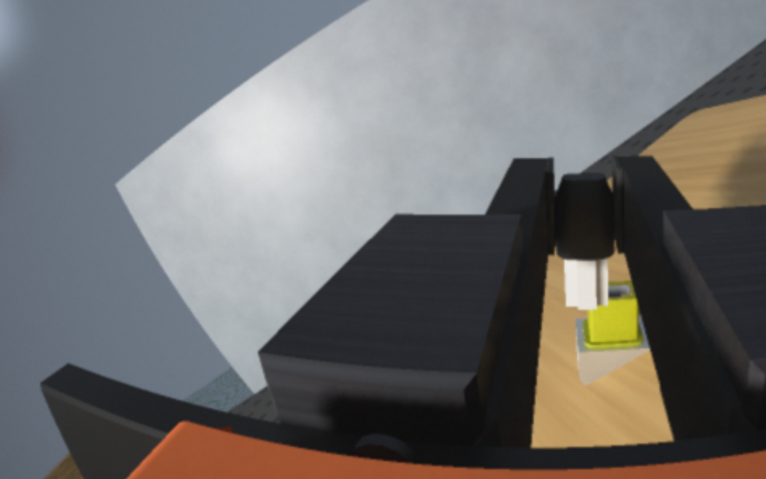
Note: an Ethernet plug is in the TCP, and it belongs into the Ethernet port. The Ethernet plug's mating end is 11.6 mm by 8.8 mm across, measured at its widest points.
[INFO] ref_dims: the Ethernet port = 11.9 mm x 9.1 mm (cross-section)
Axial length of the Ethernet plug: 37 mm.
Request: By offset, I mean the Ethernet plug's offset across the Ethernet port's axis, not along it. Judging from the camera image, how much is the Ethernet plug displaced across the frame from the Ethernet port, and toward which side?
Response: 7.9 mm toward the left

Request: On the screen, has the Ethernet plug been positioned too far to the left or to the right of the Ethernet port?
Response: It has been positioned too far to the left.

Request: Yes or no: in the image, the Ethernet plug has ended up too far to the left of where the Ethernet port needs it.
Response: Yes

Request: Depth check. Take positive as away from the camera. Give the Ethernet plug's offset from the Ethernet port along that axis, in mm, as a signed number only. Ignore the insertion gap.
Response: -32.9

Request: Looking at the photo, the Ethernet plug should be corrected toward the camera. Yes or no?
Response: No
